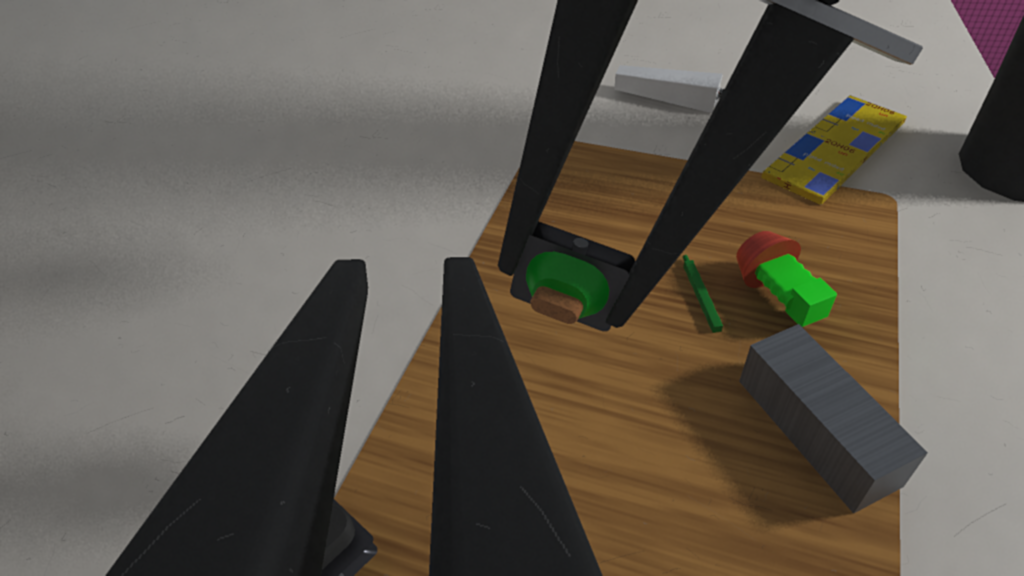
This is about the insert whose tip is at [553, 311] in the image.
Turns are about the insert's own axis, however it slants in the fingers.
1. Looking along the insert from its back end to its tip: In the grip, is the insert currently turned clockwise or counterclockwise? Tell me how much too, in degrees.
clockwise, 7 degrees
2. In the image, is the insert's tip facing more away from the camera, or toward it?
toward
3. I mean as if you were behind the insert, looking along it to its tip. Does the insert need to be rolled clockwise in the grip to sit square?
no
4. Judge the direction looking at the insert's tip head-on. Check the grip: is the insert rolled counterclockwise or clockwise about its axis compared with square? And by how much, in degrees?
counterclockwise, 7 degrees
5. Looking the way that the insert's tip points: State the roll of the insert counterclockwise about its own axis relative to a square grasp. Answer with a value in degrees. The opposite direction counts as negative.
-7
